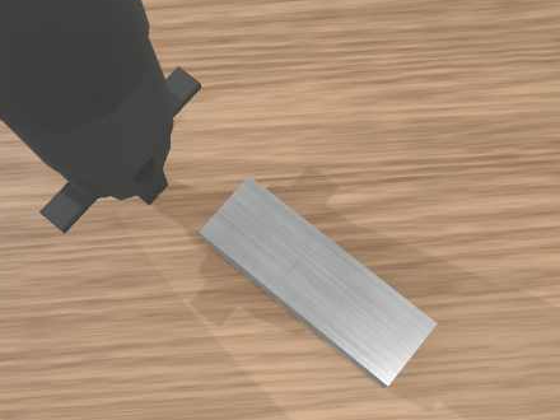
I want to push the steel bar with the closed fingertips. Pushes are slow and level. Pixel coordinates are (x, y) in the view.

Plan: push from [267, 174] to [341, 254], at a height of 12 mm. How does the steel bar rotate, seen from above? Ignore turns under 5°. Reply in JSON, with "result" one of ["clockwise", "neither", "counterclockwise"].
{"result": "neither"}
